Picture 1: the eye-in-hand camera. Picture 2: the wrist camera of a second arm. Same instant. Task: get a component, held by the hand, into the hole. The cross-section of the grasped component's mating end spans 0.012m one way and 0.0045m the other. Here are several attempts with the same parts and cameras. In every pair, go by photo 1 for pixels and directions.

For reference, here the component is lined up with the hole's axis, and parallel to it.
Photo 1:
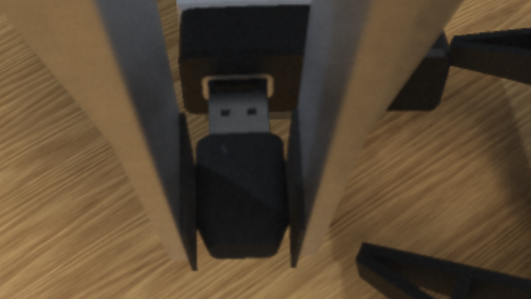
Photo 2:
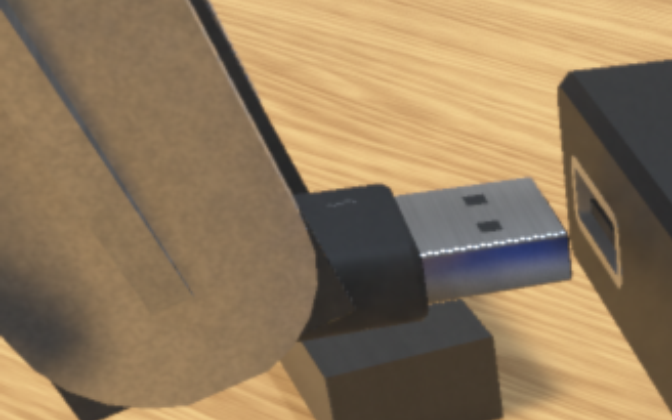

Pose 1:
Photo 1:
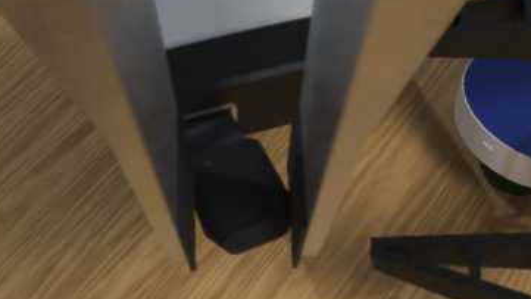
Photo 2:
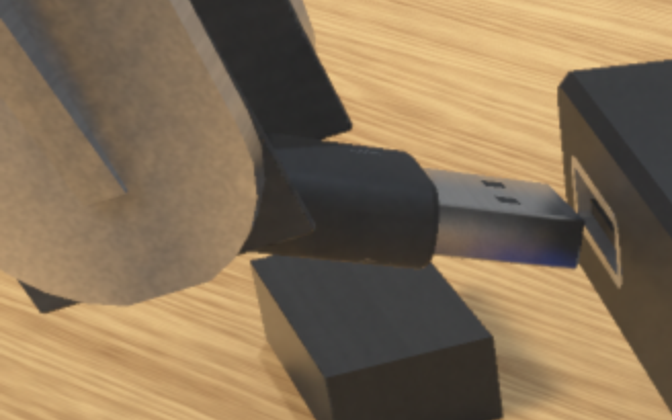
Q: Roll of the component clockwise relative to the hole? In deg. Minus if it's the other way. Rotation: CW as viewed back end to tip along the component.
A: -9
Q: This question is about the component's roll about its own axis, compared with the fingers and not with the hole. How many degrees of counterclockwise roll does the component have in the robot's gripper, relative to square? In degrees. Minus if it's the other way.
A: 14
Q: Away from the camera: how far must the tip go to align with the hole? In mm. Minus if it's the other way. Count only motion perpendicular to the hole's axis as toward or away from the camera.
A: -0.1
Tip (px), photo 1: [208, 131]
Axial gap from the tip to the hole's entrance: 2.8 mm

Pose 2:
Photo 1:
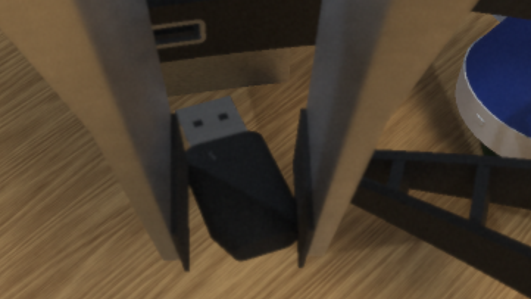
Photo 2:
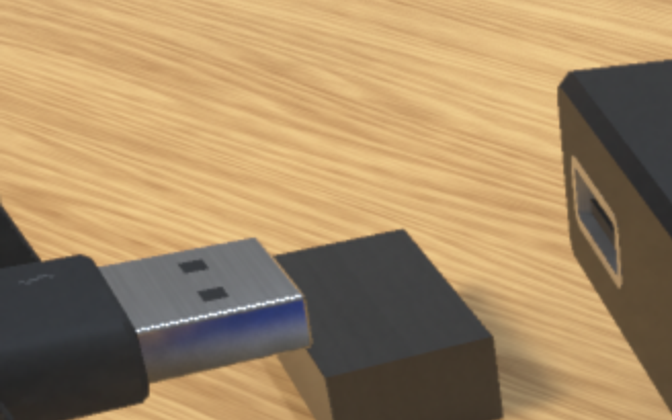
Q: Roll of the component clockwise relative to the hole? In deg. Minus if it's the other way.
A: -1
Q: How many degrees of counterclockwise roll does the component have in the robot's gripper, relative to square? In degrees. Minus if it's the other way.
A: 0
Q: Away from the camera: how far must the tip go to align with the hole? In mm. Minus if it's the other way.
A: -0.4
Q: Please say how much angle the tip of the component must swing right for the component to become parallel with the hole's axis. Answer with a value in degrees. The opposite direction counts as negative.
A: 10
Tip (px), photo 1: [202, 109]
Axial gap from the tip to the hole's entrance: 25.7 mm

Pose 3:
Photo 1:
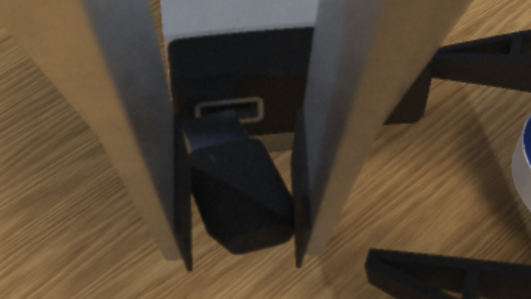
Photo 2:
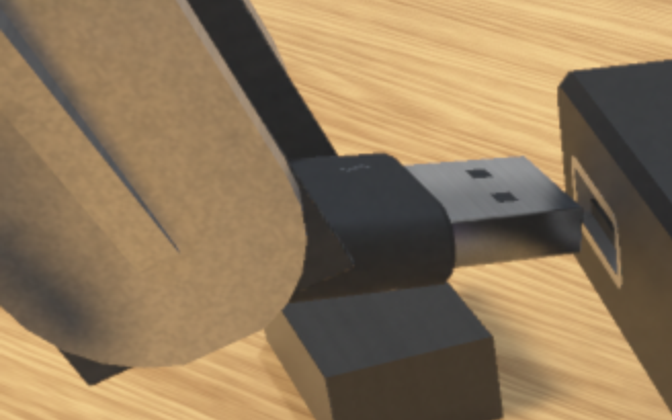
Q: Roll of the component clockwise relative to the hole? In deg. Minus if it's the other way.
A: 0
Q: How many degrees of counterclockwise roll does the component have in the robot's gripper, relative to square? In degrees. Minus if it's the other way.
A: 2
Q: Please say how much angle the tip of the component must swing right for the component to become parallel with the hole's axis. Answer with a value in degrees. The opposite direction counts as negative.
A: 11
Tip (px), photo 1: [207, 123]
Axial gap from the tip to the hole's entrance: 2.5 mm
